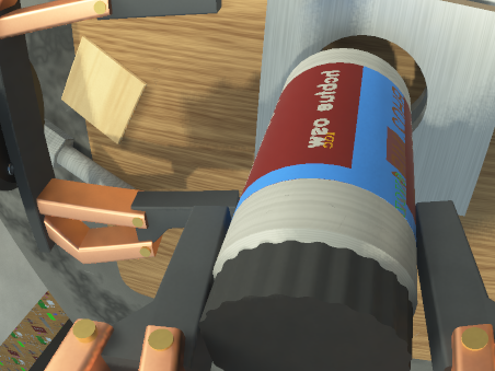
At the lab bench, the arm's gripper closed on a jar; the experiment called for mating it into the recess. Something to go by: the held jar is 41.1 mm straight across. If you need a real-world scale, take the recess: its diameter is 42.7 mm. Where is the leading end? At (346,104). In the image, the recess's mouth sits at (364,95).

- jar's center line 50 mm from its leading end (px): (328,210)
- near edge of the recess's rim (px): (386,39)
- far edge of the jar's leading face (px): (329,147)
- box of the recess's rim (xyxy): [303, 35, 427, 149]
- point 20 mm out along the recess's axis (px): (354,122)
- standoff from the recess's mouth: 10.4 mm
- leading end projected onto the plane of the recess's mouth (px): (351,90)
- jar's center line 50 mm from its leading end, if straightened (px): (307,195)
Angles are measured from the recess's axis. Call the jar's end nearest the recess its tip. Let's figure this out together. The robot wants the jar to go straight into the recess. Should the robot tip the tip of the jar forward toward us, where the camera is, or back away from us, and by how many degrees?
Back away from us, 3 degrees.
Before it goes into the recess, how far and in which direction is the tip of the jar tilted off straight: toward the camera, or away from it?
3° toward the camera
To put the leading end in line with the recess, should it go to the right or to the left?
right
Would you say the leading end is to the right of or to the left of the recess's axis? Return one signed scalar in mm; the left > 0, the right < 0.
4.6
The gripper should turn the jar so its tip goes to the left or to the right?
So the tip goes to the right.
